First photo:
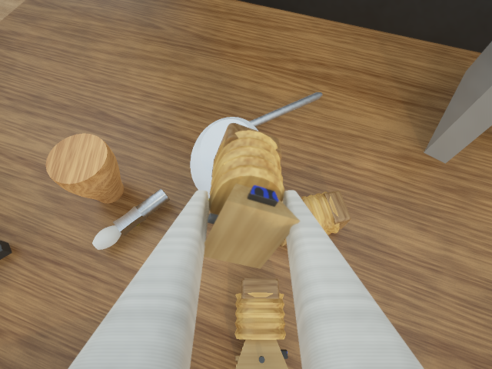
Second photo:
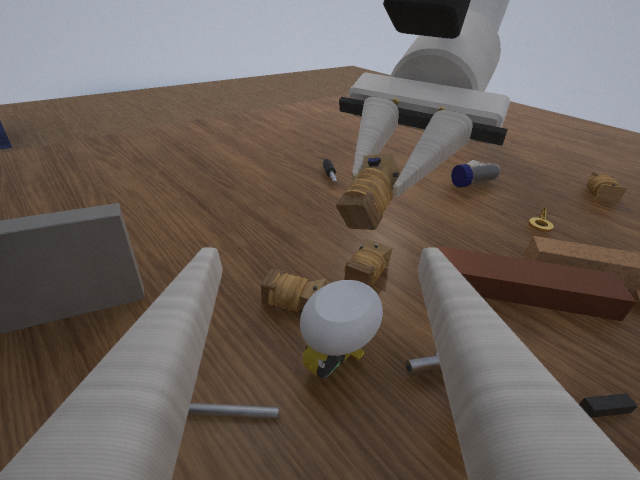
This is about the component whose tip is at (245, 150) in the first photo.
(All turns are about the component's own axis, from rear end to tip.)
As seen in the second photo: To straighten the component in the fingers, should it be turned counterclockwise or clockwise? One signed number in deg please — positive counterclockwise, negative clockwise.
-22
